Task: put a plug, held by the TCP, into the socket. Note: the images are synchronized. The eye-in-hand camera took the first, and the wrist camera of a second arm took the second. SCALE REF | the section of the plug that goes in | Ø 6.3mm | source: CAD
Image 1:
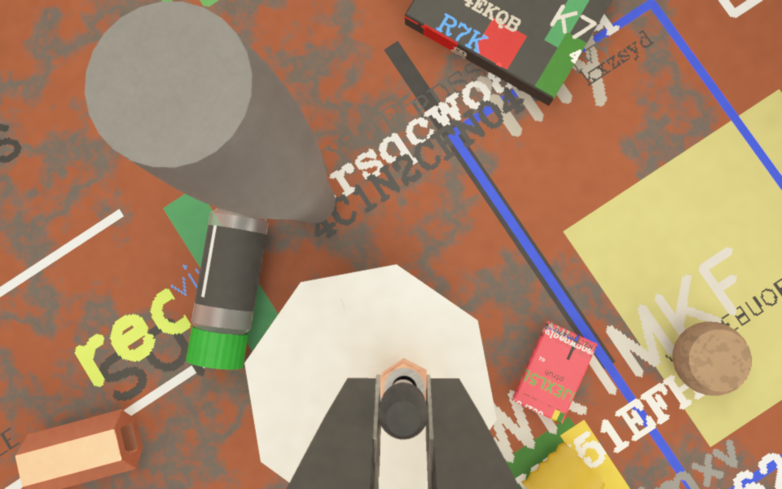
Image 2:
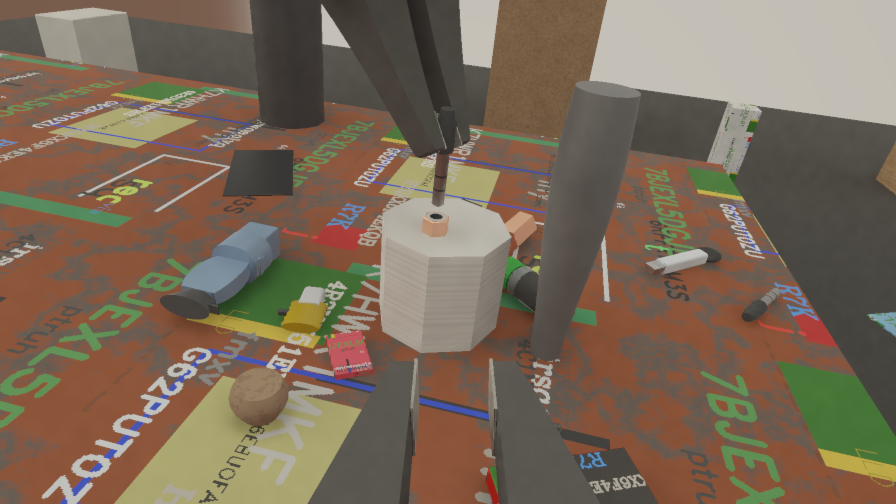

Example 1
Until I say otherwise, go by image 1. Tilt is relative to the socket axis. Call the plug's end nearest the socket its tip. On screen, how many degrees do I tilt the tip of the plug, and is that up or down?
3°, up
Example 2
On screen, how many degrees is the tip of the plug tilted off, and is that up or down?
3°, down
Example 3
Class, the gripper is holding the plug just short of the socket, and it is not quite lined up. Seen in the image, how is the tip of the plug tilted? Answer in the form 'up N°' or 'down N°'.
down 3°
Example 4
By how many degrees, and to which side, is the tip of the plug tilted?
2° to the left
